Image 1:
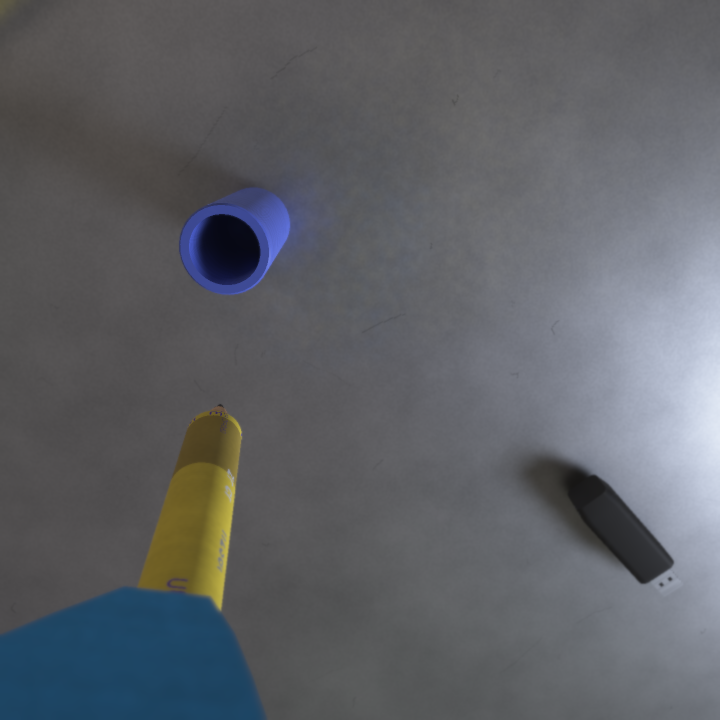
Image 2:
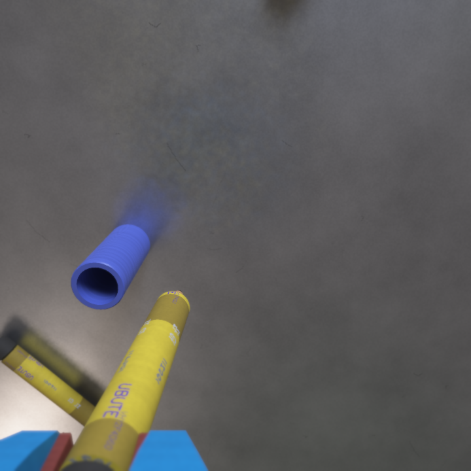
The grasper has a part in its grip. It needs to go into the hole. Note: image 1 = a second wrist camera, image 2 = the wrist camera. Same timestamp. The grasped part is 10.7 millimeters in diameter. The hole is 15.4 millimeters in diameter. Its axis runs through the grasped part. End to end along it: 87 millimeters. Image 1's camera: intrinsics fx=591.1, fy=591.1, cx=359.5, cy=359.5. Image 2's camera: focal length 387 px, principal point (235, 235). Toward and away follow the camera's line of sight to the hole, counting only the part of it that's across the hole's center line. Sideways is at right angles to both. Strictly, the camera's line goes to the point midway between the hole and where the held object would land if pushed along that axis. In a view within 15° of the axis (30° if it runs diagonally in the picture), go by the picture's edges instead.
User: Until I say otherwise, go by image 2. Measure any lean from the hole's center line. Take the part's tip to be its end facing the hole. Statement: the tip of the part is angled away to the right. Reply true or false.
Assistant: true
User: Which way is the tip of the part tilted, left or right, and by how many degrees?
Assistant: Right, 4 degrees
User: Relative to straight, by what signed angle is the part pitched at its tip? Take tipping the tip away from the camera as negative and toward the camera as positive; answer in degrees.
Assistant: -5°
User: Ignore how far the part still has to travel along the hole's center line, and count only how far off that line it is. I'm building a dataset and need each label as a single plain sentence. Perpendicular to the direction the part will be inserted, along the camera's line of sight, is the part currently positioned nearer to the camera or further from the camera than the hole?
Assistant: It is positioned nearer to the camera.
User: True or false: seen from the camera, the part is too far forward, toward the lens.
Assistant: True
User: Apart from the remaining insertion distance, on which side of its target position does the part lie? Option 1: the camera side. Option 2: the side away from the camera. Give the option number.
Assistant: 1
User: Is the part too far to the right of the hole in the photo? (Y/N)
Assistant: Y
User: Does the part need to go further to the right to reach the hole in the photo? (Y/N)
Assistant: N
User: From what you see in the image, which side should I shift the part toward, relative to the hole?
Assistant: The left
